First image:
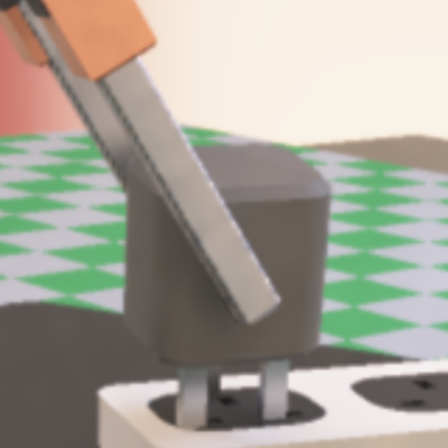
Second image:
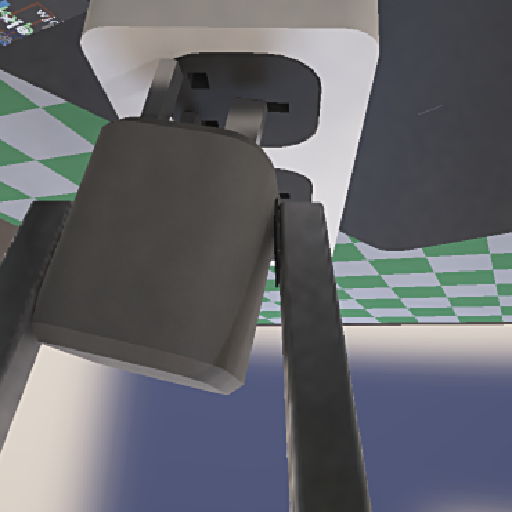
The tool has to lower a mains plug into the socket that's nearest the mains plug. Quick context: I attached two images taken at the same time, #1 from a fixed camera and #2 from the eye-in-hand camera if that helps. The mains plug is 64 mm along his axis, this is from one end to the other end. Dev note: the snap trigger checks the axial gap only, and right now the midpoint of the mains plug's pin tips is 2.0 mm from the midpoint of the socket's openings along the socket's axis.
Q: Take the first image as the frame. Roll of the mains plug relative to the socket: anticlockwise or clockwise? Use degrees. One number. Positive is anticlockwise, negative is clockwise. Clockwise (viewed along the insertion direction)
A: 3
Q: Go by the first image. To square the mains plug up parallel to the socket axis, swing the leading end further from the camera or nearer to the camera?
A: nearer
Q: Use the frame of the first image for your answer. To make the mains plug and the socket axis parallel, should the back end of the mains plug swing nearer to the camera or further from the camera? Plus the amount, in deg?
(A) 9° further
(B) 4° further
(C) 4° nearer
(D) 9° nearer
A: A
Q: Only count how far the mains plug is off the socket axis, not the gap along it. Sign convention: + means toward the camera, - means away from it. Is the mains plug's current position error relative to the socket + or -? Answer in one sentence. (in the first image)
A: The error is +.
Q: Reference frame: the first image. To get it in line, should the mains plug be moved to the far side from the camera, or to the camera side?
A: To the far side from the camera, 6.5 mm.
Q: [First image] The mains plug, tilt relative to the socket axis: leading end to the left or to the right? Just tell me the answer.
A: left
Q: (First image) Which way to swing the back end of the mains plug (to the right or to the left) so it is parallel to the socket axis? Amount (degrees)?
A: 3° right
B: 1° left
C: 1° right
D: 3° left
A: D
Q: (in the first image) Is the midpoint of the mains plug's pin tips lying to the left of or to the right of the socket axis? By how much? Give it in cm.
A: 0.49 cm left
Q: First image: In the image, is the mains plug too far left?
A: Yes
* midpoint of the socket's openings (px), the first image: (236, 407)
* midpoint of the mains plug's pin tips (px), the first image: (217, 407)
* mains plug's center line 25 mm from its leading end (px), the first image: (222, 316)
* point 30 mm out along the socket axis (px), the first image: (236, 294)
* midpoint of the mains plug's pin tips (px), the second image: (220, 98)
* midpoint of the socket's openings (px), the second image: (242, 106)
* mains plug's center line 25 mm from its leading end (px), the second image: (193, 191)
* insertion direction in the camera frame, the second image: [0.07, -0.91, 0.41]
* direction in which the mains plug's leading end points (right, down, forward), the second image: [0.23, -0.89, 0.38]
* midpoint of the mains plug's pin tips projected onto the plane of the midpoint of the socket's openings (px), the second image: (221, 91)
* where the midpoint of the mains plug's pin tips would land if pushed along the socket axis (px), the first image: (217, 414)
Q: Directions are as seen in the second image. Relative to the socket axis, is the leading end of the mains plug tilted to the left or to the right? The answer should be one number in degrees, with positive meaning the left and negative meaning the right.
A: -9
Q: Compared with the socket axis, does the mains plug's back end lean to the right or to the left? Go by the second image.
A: left
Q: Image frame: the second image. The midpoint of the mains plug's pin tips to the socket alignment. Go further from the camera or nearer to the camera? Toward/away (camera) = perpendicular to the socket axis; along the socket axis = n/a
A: further
